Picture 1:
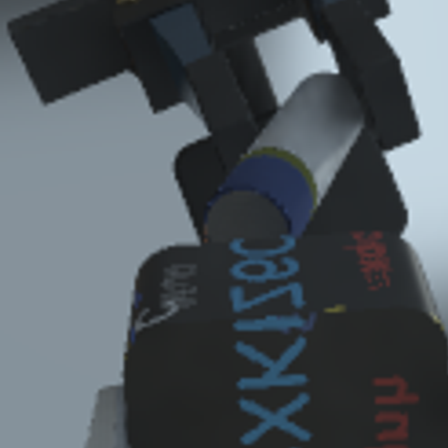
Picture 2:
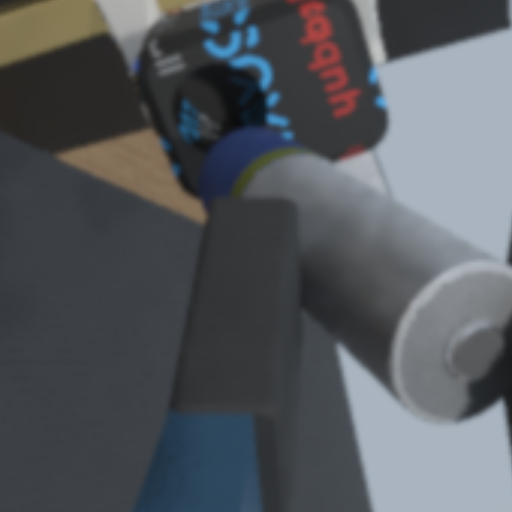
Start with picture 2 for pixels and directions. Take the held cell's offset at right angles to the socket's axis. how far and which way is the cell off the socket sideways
4.0 mm right

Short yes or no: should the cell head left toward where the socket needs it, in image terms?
Yes

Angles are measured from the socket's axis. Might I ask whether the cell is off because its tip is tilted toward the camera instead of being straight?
No

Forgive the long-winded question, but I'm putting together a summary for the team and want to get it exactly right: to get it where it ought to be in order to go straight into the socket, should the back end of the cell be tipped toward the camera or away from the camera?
Away

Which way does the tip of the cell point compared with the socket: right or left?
Left

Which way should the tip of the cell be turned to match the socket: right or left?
Right

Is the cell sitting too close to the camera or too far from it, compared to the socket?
Too far

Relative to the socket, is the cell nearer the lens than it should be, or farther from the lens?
Farther

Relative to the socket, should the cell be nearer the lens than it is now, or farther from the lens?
Nearer
